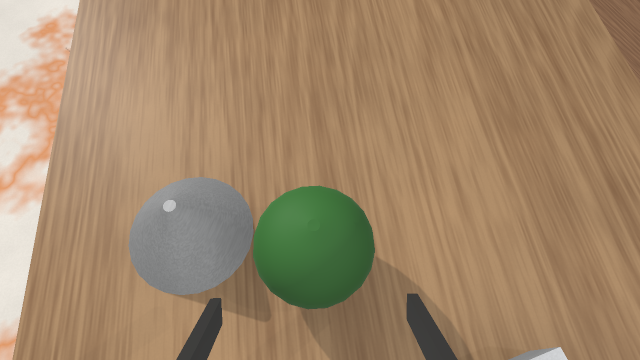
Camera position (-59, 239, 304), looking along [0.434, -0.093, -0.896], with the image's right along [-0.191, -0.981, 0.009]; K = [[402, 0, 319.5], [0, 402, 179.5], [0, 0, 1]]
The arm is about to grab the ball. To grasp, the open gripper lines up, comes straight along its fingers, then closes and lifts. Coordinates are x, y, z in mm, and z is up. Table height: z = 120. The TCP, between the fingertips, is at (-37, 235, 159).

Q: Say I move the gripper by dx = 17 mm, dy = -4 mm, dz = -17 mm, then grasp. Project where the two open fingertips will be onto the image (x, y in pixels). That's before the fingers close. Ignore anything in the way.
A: (236, 270) and (394, 267)

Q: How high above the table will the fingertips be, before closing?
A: 22 mm

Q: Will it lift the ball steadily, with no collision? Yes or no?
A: Yes

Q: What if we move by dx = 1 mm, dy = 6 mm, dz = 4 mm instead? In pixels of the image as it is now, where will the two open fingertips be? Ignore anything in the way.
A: (203, 307) and (391, 302)

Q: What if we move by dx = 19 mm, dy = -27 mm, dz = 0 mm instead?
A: (289, 244) and (459, 240)

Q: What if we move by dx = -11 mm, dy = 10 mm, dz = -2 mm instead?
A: (196, 348) and (385, 343)

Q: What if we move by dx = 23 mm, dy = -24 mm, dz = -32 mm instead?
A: (286, 257) and (428, 254)

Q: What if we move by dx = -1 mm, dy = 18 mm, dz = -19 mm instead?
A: (187, 329) and (353, 324)
